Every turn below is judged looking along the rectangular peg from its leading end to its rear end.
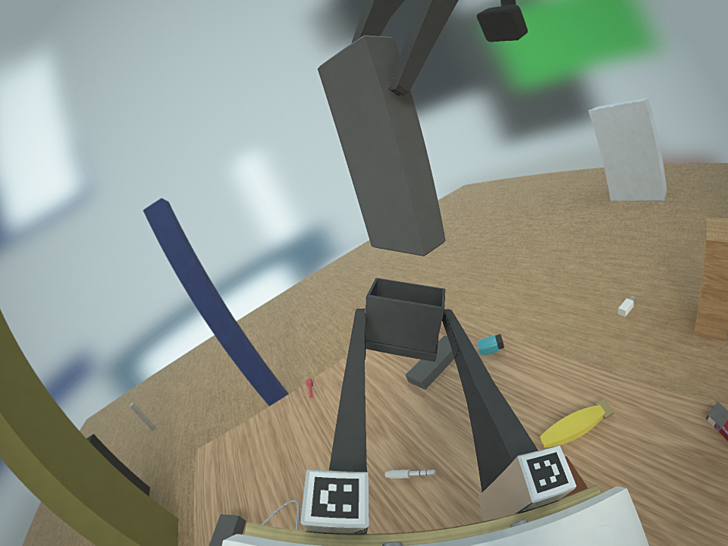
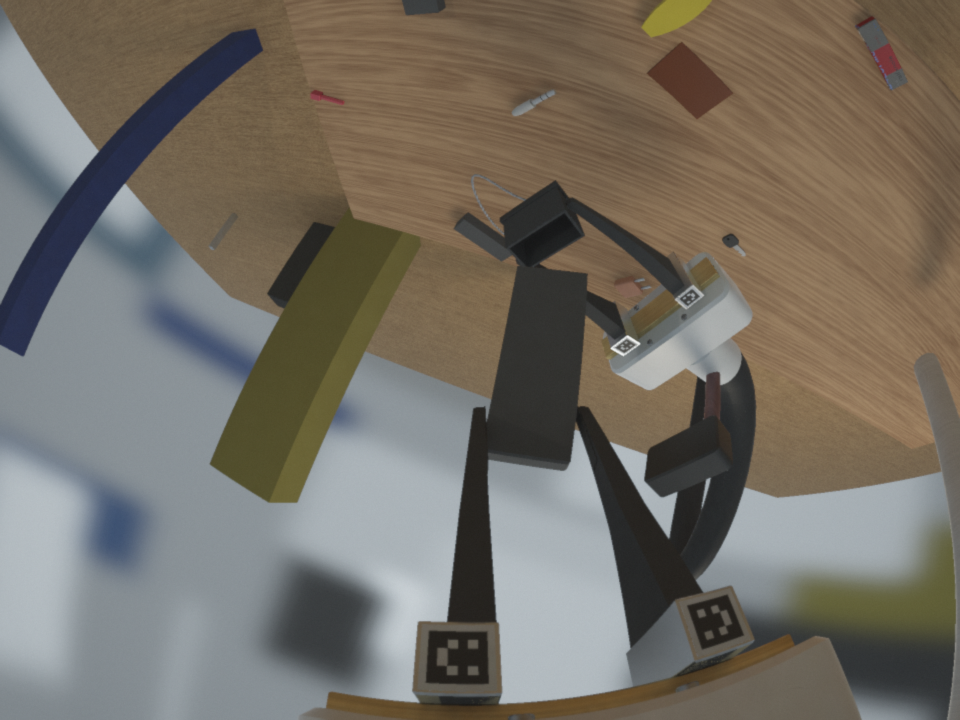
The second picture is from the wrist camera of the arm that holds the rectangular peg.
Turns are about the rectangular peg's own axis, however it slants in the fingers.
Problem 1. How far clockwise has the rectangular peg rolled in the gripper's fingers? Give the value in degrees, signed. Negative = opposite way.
8

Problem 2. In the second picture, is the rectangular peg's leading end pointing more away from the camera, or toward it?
away
